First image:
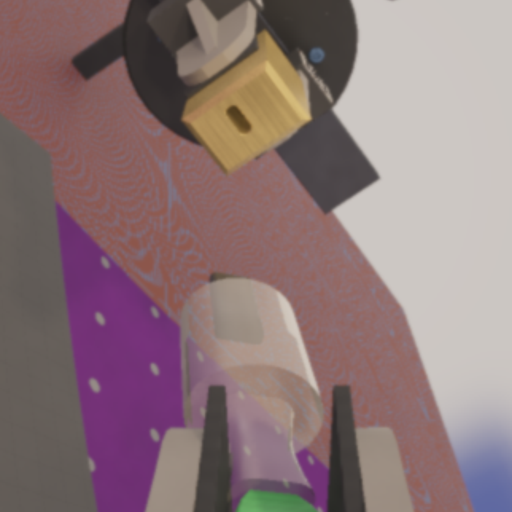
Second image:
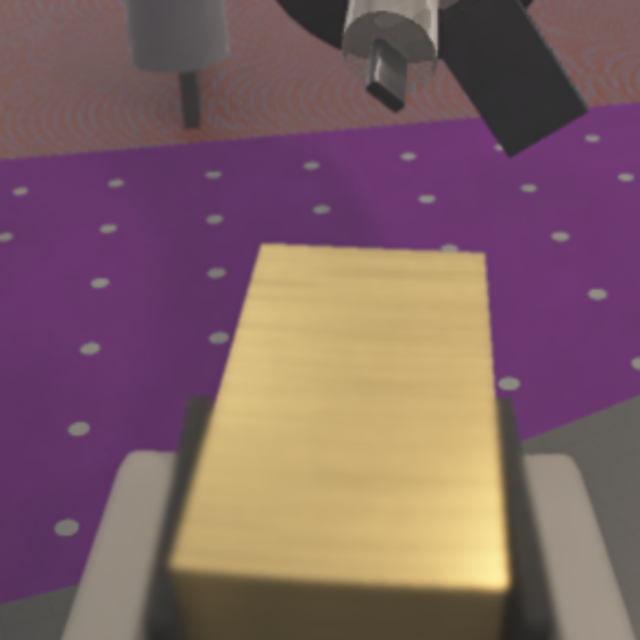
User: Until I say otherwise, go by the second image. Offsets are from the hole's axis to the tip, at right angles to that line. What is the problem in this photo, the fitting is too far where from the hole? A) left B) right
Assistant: A
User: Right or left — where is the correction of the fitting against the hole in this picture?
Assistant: Right
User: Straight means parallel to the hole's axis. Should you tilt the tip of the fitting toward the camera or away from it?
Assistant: toward
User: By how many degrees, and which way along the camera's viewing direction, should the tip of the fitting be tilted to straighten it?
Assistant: 7° toward the camera
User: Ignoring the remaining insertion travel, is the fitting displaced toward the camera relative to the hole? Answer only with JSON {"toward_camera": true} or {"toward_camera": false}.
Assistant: {"toward_camera": false}
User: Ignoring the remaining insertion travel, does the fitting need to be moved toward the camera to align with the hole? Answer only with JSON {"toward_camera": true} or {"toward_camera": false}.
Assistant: {"toward_camera": true}
